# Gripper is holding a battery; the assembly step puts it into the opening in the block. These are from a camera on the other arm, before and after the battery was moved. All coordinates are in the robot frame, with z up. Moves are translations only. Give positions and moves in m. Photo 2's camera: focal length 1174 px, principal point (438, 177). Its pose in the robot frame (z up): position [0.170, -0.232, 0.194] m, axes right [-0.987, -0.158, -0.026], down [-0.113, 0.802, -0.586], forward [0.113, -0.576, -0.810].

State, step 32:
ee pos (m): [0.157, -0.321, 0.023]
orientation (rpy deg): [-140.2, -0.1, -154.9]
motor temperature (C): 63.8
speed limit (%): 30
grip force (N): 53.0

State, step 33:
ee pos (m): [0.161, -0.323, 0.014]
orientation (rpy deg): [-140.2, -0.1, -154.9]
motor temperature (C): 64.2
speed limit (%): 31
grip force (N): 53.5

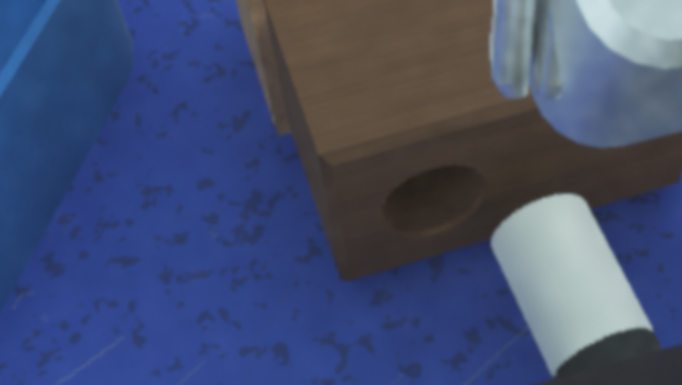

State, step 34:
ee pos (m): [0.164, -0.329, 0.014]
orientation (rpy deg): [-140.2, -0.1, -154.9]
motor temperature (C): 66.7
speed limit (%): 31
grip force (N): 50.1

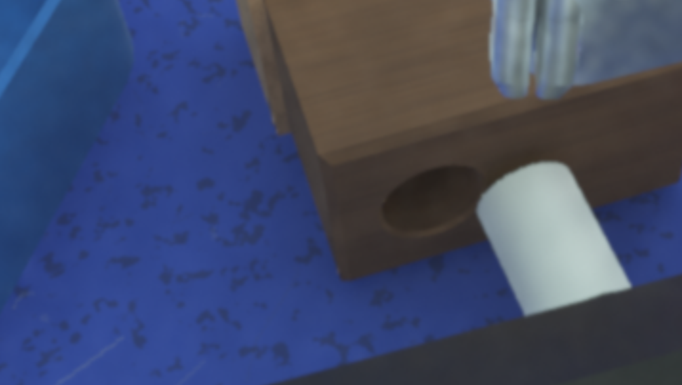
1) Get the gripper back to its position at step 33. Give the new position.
[0.161, -0.323, 0.014]
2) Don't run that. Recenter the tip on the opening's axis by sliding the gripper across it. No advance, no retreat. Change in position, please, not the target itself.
[0.014, 0.008, 0.002]
